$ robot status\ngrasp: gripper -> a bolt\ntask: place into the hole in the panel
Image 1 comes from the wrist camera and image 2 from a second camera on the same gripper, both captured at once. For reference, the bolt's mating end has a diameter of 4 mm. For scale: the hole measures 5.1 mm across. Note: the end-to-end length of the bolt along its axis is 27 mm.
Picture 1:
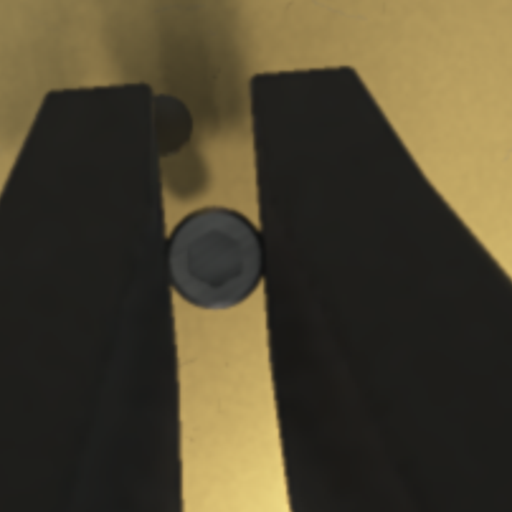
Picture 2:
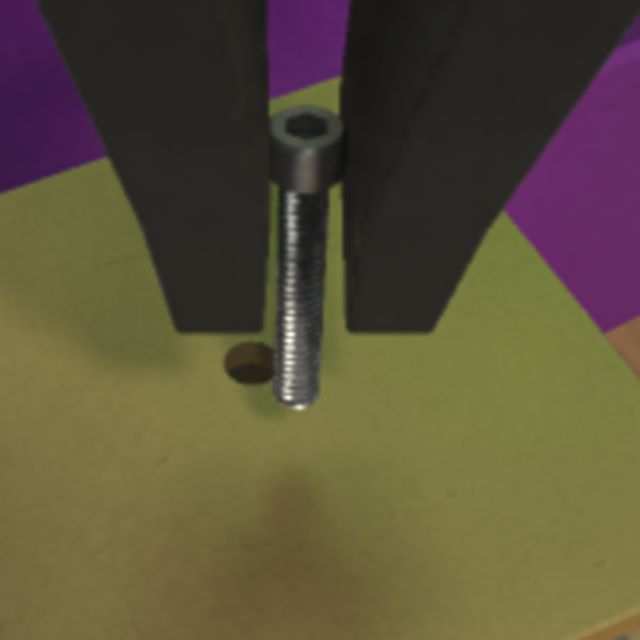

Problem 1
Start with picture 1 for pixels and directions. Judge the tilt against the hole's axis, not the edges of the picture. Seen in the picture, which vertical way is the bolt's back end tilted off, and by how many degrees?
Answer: Up, 8°

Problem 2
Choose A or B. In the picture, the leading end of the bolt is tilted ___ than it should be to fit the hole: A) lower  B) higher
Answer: A

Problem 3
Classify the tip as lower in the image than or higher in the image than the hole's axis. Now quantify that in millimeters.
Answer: lower, 8.5 mm

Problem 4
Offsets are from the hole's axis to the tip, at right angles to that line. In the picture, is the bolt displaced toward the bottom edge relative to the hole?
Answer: Yes
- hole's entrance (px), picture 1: (161,125)
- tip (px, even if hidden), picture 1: (214,244)
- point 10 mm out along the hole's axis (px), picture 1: (158,138)
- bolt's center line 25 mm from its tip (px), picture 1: (215,256)
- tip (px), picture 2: (296,394)
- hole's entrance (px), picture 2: (252,363)
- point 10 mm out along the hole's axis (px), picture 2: (254,288)
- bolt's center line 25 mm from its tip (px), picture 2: (305,152)
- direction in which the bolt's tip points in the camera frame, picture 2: [0.00, 0.73, 0.68]
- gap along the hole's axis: 6.7 mm
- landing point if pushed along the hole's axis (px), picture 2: (293,442)
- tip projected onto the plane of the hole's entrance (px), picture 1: (213,230)
